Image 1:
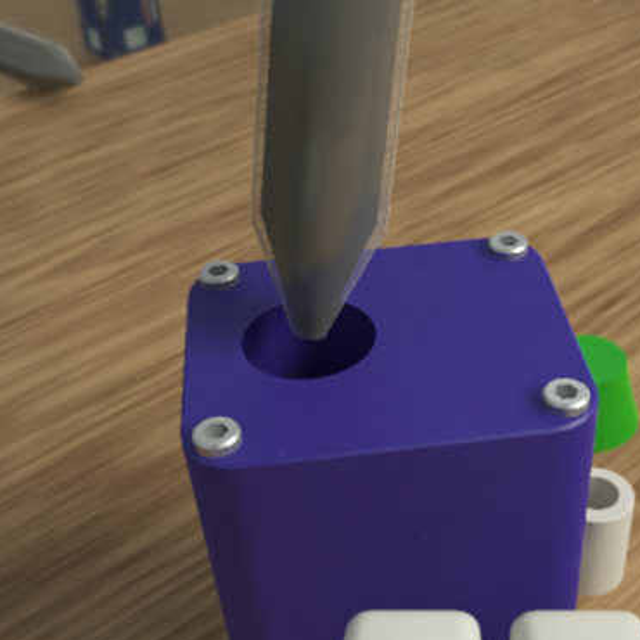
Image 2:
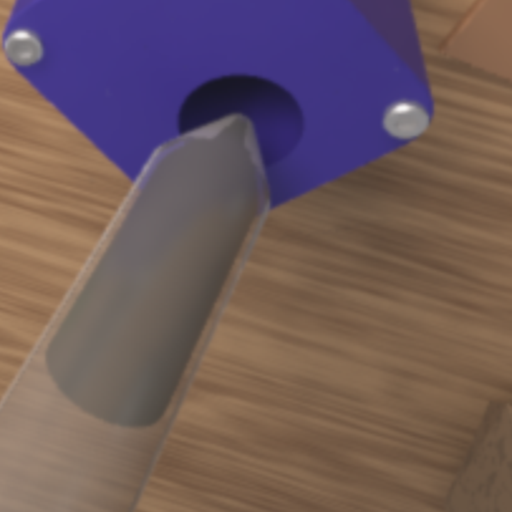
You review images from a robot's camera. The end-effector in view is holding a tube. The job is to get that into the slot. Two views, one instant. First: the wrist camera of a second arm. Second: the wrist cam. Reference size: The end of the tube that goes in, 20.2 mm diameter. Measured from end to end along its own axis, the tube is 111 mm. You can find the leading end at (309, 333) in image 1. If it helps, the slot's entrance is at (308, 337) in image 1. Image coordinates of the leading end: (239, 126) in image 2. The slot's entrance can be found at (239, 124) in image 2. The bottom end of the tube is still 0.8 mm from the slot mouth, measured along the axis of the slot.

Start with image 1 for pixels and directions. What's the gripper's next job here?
Tilt the tube's rear end 11 deg to the left and 11 deg toward the viewer, pivoting on its leading end. Then push it straight in.
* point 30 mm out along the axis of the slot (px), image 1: (287, 162)
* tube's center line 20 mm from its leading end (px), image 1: (319, 209)
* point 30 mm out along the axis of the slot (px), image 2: (236, 242)
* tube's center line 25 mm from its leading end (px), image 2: (193, 213)
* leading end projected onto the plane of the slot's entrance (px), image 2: (239, 123)
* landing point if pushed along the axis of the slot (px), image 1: (309, 337)
